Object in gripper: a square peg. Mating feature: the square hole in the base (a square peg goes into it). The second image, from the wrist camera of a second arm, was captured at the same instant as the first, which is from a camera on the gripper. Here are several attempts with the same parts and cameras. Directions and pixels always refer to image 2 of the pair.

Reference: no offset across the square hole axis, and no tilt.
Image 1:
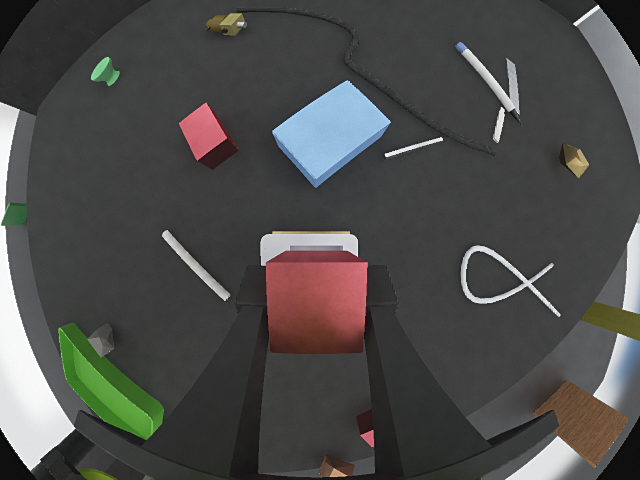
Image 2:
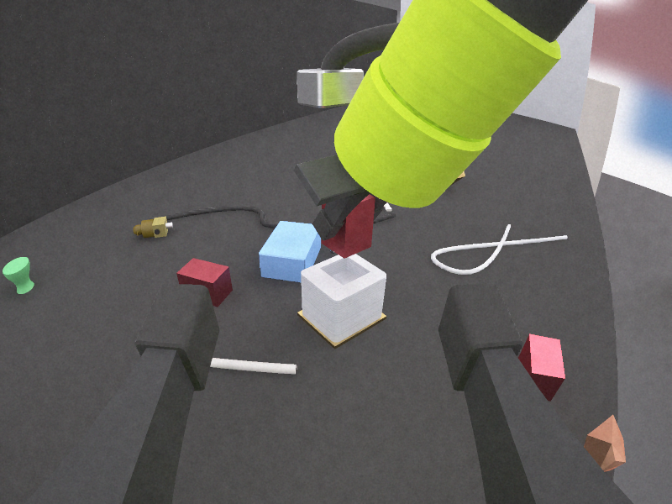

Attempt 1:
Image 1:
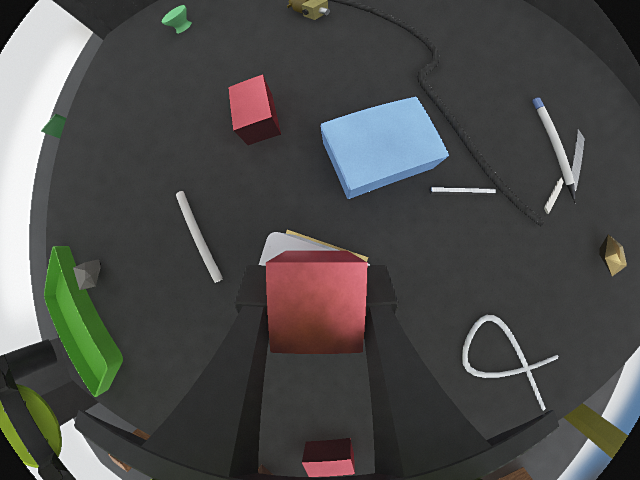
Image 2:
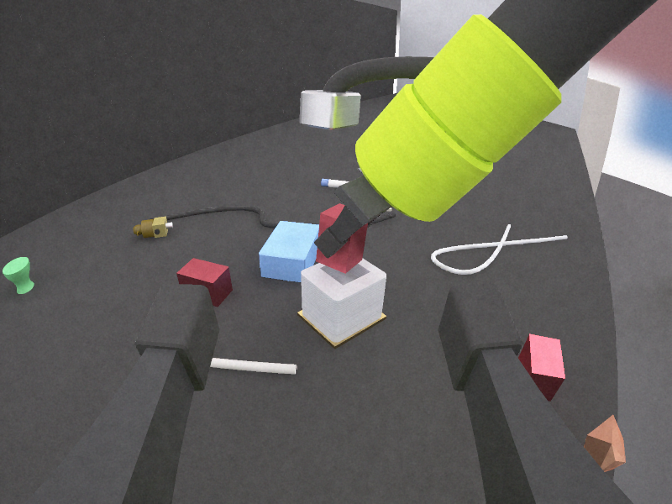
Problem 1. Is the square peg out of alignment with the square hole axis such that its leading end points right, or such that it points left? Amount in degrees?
5 degrees left

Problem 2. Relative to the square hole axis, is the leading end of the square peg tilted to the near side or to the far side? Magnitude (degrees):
3 degrees to the near side

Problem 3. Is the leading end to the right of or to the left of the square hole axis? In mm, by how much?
4.6 mm left
